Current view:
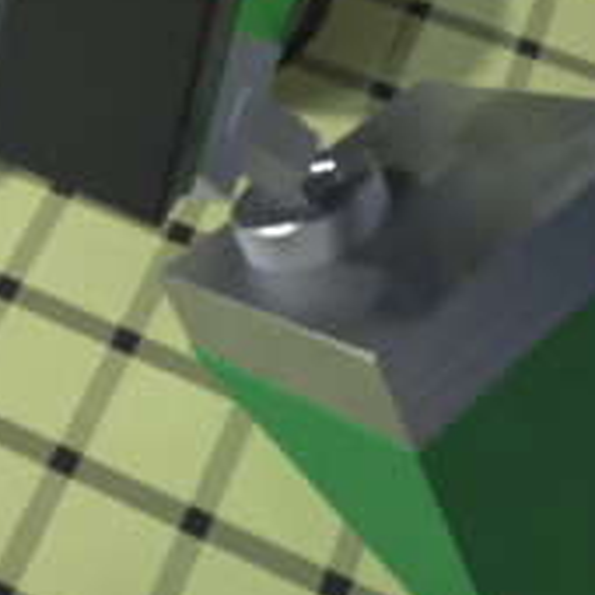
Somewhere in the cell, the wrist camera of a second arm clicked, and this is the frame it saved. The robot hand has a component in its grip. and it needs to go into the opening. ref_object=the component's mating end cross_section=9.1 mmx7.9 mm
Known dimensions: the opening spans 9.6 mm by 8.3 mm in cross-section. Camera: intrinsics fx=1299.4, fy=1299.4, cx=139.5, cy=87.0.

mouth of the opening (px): (300, 186)
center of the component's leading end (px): (290, 158)
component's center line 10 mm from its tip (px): (223, 117)
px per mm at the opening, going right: 9.0
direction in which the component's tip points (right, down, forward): [0.73, 0.44, 0.52]
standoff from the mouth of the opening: 6.9 mm
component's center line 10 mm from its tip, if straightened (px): (254, 75)
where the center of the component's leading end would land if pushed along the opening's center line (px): (314, 213)
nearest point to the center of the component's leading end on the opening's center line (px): (277, 134)
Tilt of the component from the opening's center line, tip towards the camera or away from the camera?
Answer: away
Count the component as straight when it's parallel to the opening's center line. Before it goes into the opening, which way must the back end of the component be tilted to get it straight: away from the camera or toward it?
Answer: The back end must be tilted 21° away from the camera.
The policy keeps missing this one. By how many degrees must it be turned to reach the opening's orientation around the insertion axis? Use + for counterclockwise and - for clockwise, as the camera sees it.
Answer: -11°
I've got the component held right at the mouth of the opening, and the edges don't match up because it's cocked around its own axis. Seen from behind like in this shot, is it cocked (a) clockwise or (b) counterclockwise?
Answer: b
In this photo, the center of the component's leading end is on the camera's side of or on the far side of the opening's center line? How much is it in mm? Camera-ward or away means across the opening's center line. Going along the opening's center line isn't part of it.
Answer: camera's side, 7.6 mm
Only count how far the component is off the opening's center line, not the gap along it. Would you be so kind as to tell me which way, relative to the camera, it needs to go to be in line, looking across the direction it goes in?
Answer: Away from the camera
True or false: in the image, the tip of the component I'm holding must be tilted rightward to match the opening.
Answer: False
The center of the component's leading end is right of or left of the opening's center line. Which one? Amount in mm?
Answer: right, 0.3 mm
